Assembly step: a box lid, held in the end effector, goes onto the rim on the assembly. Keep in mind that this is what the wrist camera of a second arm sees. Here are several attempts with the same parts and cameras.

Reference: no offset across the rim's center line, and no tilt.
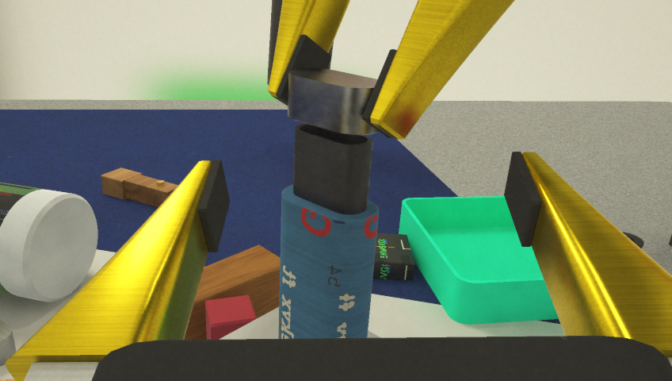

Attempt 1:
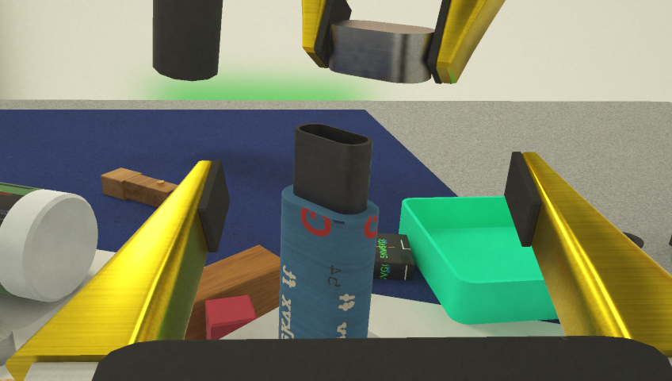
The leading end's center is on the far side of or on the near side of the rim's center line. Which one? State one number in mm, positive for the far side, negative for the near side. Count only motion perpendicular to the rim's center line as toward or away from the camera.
2.7

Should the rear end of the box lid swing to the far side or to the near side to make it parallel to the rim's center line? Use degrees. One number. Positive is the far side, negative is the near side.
2

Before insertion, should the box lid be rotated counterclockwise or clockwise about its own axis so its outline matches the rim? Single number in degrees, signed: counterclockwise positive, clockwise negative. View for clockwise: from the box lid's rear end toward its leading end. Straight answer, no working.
-7

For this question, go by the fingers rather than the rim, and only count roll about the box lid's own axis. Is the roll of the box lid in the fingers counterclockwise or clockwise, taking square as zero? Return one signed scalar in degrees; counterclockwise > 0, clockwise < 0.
-11

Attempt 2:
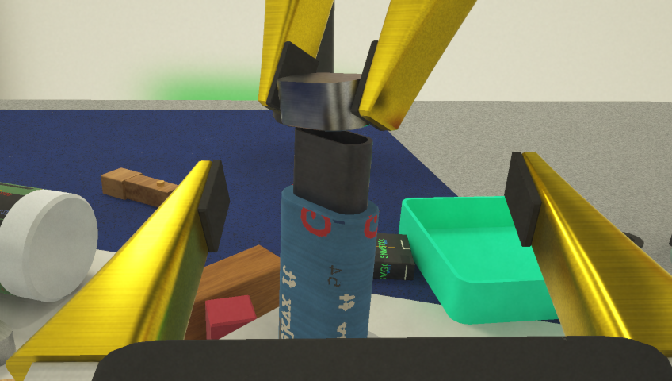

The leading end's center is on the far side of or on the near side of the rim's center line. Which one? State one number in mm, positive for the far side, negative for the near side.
-1.6

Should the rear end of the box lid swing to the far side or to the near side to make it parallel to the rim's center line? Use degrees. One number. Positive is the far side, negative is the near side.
-4

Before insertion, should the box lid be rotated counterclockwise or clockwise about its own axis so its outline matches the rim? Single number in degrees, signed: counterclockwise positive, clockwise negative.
6

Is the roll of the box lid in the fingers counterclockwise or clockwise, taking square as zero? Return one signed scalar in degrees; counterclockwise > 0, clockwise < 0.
-7

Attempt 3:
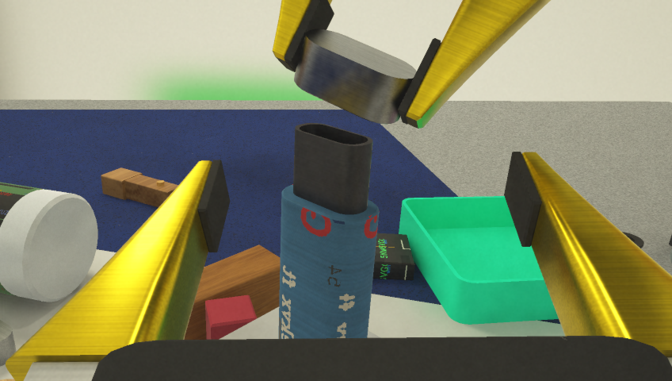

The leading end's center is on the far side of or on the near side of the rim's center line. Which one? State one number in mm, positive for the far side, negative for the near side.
-9.7

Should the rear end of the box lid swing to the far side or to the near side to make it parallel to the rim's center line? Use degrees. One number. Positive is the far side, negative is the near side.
10

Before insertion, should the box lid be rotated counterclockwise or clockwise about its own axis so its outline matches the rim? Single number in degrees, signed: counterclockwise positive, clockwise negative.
-19

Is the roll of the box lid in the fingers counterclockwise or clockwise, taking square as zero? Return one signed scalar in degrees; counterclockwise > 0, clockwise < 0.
0

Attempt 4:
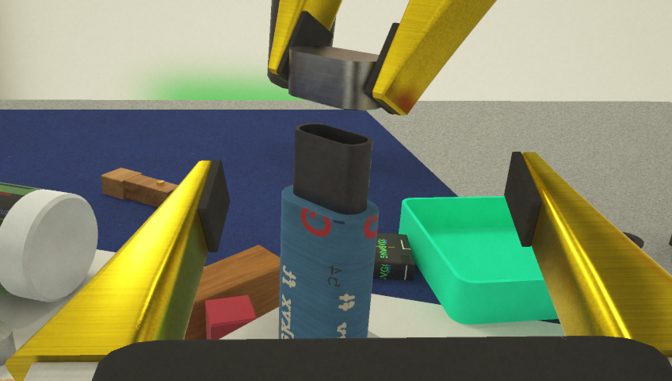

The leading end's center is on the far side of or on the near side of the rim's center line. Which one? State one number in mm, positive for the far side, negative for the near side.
0.0

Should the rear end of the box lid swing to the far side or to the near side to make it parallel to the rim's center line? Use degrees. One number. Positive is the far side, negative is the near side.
0

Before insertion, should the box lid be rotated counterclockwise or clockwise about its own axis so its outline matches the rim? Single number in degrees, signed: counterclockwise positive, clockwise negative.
0

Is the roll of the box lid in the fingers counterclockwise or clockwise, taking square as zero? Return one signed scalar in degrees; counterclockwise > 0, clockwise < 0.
0

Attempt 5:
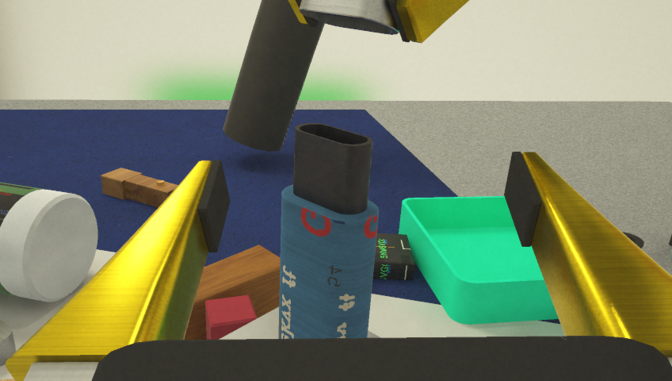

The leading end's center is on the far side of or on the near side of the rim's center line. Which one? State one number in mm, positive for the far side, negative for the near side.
2.1

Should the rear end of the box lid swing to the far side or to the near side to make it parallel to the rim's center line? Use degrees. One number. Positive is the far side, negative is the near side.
-15

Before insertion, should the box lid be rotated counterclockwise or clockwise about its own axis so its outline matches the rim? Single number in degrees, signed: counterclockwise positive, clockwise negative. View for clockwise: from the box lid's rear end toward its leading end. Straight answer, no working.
-3

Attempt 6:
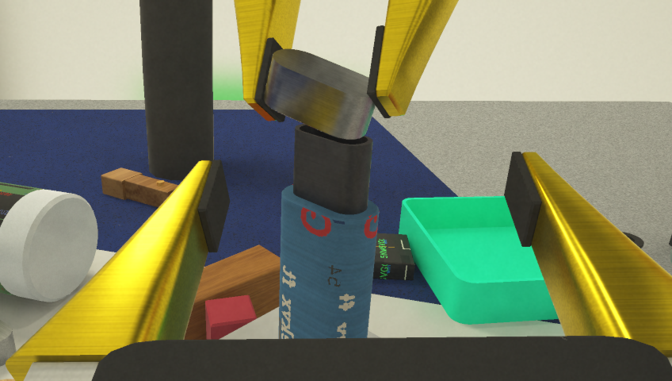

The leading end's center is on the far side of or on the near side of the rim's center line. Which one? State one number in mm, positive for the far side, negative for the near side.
-5.7

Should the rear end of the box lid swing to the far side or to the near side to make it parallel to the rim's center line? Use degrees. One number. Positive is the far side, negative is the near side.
11

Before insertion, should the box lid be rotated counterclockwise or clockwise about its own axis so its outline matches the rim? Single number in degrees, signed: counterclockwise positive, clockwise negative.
-21

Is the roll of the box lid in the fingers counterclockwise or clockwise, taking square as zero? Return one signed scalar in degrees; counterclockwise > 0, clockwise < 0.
1

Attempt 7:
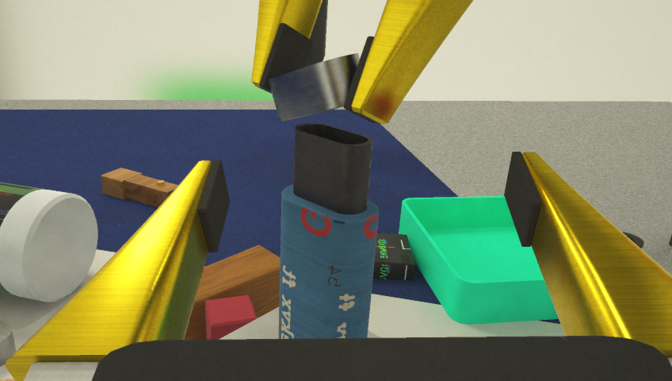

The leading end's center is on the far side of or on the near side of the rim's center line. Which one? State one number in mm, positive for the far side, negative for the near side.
2.4

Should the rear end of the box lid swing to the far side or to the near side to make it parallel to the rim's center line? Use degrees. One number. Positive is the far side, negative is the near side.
-12

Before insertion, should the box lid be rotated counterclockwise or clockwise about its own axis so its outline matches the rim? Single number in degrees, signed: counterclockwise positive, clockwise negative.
0

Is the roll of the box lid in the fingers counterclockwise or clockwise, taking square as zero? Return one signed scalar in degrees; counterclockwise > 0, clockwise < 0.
1
